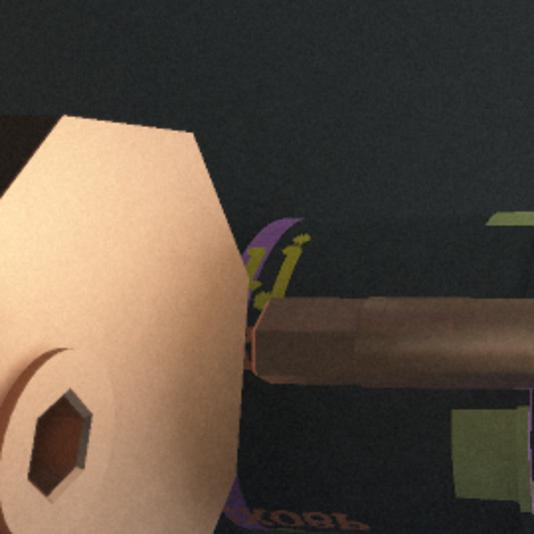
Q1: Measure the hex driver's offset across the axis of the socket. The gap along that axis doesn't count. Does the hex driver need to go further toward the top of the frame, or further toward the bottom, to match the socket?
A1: Further toward the bottom
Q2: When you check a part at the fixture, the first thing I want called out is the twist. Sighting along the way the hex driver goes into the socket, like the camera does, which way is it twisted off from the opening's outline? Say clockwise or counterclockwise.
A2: counterclockwise
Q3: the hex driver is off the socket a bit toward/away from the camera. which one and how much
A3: away, 2 mm
